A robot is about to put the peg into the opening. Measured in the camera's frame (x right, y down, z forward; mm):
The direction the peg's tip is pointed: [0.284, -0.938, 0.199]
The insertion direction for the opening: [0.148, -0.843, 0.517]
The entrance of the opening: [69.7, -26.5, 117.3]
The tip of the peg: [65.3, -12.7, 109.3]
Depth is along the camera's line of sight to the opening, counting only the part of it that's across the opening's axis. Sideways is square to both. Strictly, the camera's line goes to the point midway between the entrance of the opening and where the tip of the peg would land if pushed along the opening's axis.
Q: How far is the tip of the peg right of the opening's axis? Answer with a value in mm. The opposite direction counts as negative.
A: -2
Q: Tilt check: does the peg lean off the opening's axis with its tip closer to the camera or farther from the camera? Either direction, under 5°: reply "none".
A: closer
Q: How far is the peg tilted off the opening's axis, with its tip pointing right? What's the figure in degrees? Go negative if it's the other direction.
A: +17.3
